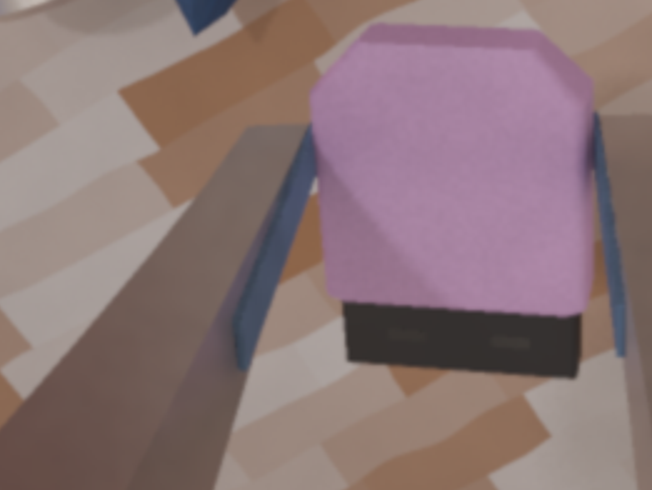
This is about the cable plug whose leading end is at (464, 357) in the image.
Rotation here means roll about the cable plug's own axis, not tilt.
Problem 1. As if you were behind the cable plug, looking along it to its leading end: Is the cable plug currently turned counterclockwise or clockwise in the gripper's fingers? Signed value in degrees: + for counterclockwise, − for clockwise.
-10

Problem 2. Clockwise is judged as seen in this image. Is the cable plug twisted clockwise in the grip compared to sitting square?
Yes

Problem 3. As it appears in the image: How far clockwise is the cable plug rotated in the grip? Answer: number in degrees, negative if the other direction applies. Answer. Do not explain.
+10

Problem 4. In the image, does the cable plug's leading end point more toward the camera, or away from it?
Away

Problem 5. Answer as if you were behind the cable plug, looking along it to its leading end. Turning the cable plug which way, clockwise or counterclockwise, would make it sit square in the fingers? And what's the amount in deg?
10 deg counterclockwise
